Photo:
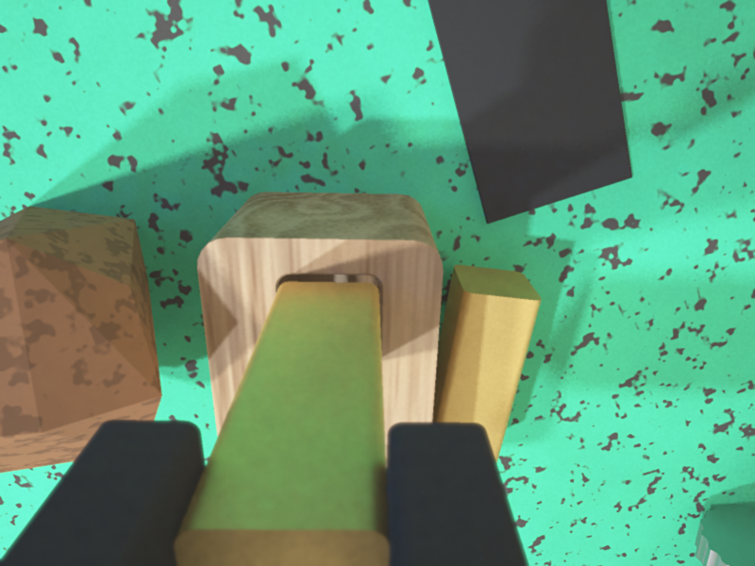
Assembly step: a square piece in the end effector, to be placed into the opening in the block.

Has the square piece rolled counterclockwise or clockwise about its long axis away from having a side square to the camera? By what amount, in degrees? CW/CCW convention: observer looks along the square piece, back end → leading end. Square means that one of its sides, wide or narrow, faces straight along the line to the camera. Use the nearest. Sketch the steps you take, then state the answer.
Across its leading end, its midline runs from (279, 327) to (378, 328)
Square to the camera, that would run from (280, 320) to (377, 334)
So it's rolled about 9° counterclockwise
Final answer: 9° counterclockwise
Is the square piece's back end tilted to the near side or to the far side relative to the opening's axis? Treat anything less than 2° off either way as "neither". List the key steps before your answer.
If it were straight, the square piece would be seen about 28° from end-on
It's seen about 28° from end-on
Its back end leans 28 - 28 = 0°
Final answer: neither
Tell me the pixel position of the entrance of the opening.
(330, 322)
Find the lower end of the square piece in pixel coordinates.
(329, 327)
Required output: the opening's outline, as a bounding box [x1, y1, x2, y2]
[276, 274, 381, 365]
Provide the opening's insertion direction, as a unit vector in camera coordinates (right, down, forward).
[-0.01, -0.38, 0.92]
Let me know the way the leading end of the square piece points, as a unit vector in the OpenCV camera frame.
[-0.01, -0.38, 0.92]
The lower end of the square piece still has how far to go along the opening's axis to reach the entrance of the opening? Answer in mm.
2.2 mm
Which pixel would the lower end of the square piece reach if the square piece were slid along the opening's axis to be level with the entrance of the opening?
(330, 322)
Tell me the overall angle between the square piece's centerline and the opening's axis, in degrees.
0
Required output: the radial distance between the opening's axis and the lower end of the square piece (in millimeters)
0.0
